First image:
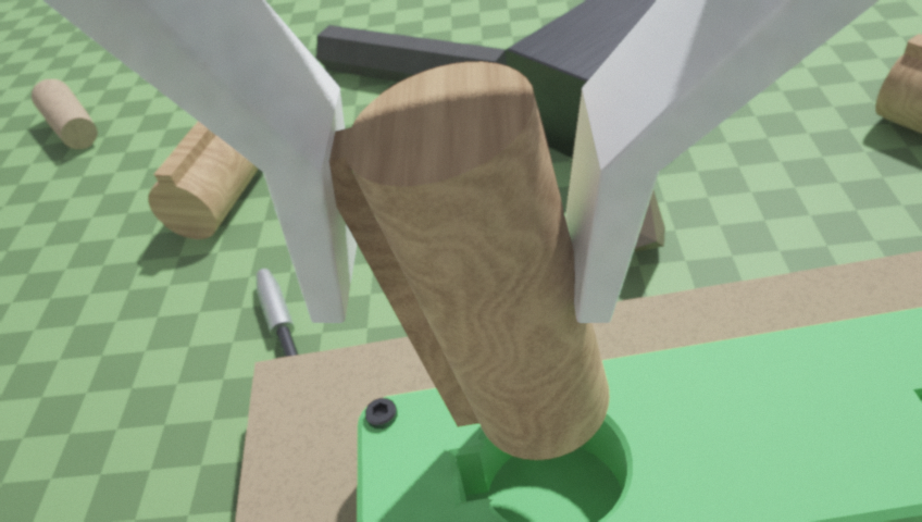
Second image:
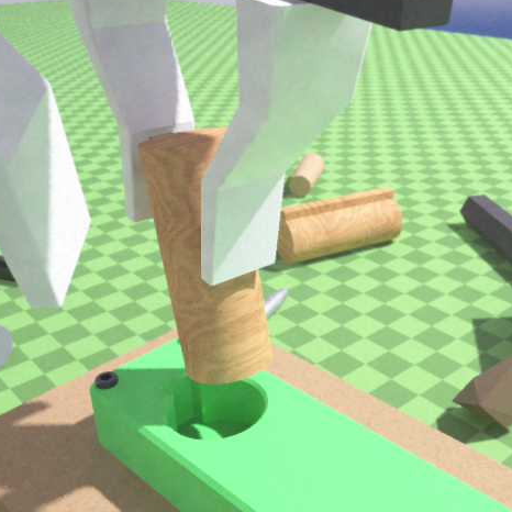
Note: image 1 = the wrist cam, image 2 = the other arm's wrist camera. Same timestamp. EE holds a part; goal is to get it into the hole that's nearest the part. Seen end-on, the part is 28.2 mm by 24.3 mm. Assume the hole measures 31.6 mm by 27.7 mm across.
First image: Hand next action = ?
Swing the part's back end 9° right, pivoting on its lower end. Turn it 6° counterclockwise, as seen from its back end. Shift the part 6.2 mm toward the camera. Then push it straight in.
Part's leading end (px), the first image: (542, 398)
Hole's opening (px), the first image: (551, 460)
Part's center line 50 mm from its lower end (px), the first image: (466, 196)
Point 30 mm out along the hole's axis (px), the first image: (542, 362)
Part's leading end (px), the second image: (229, 361)
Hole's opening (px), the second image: (214, 404)
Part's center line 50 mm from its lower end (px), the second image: (196, 187)
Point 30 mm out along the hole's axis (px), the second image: (206, 311)
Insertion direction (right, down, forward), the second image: [0.02, 0.90, 0.43]
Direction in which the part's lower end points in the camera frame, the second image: [0.13, 0.94, 0.32]
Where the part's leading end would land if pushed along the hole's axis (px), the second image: (231, 394)
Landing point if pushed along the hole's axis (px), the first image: (545, 432)
